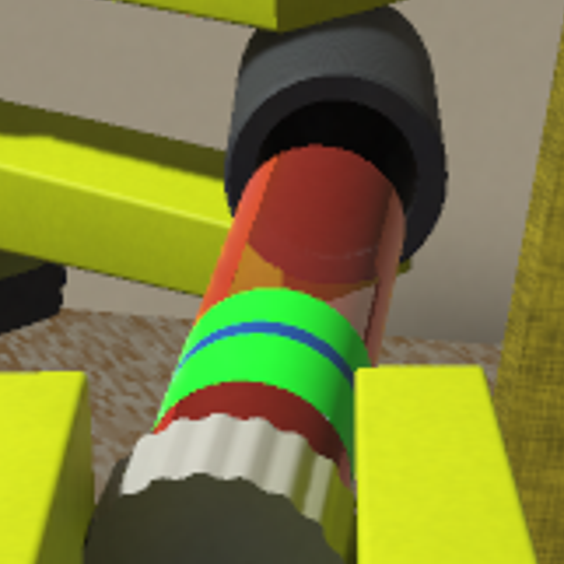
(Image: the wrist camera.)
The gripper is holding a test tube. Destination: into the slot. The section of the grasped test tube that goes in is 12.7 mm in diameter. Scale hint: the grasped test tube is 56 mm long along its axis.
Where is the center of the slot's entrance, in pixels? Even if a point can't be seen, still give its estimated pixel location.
(335, 179)

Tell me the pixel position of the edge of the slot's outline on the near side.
(336, 99)

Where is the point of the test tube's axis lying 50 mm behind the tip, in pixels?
(226, 547)

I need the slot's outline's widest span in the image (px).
165 px

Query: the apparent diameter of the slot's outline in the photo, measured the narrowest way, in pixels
157 px

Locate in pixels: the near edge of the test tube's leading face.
(322, 149)

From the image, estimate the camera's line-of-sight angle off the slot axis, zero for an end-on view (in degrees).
16.3°

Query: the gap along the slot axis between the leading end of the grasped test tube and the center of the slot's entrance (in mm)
16 mm

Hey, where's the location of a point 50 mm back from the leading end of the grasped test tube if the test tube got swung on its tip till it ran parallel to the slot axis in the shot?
(318, 479)

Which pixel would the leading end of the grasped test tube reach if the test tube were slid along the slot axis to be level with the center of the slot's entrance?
(323, 162)

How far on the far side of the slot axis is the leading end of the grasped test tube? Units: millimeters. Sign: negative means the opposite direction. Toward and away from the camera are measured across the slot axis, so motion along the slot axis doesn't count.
-1

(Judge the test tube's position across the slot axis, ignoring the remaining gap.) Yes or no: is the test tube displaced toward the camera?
Yes

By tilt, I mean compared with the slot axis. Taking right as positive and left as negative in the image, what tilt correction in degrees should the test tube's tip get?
-6.1°

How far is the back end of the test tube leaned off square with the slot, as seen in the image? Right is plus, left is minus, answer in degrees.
-6.1°

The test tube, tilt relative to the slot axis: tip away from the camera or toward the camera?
toward
